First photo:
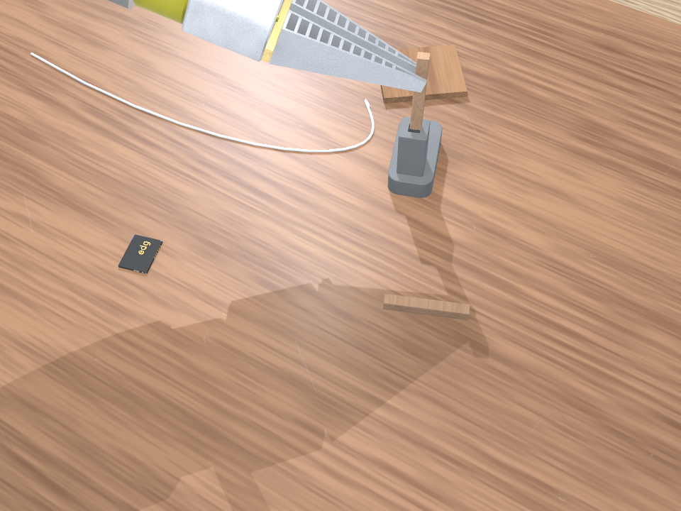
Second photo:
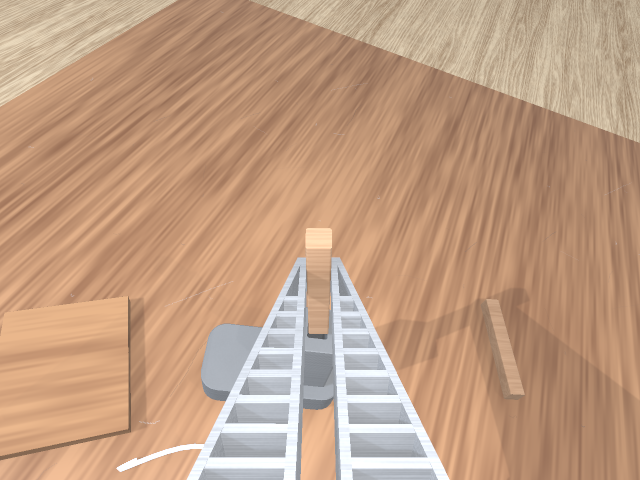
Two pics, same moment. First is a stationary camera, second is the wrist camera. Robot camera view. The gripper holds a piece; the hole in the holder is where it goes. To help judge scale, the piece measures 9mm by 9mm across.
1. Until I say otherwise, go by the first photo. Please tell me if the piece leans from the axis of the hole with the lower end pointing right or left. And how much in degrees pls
1.2° left

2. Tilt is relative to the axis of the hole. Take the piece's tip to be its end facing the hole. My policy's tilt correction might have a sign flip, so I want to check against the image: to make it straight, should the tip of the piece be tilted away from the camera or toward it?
The tip should be tilted away from the camera.

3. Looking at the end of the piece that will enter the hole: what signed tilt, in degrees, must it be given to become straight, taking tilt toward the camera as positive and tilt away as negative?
-8.6°

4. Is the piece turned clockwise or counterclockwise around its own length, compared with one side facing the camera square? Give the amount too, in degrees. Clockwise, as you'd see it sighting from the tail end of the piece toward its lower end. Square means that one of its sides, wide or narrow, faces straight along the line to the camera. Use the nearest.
Hard to tell from this view: probably between 26.0° clockwise and 2.0° counterclockwise. A closer look or another angle would help.

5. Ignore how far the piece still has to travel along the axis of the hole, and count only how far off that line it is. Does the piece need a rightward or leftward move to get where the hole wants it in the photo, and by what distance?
Leftward, 0.9 mm

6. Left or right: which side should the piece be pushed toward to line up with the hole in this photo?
left

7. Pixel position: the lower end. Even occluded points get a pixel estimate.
[415, 126]

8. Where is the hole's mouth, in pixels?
[414, 128]

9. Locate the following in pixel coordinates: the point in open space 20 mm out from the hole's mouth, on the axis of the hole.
[416, 109]

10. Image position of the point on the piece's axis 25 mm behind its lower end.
[418, 99]

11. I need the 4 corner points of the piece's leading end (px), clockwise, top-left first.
[410, 121], [422, 123], [421, 130], [409, 129]

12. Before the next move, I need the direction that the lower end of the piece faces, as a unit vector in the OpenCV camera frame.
[-0.02, 0.69, 0.72]

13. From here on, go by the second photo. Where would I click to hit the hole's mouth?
[317, 329]

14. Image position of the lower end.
[318, 325]

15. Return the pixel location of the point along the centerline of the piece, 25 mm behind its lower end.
[318, 296]

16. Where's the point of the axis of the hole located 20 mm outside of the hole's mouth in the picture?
[324, 308]

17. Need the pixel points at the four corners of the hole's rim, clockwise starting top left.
[308, 318], [328, 321], [327, 339], [307, 337]

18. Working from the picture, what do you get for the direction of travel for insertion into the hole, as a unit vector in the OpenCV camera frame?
[-0.15, 0.61, 0.78]

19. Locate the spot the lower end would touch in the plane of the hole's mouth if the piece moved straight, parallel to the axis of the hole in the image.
[317, 327]

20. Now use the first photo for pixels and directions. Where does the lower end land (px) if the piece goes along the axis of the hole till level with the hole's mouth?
[415, 128]

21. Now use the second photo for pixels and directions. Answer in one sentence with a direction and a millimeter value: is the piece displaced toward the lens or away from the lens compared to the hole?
It is displaced 0.9 mm away from the lens.

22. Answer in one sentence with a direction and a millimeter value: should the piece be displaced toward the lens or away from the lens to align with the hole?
It should be displaced 0.9 mm toward the lens.
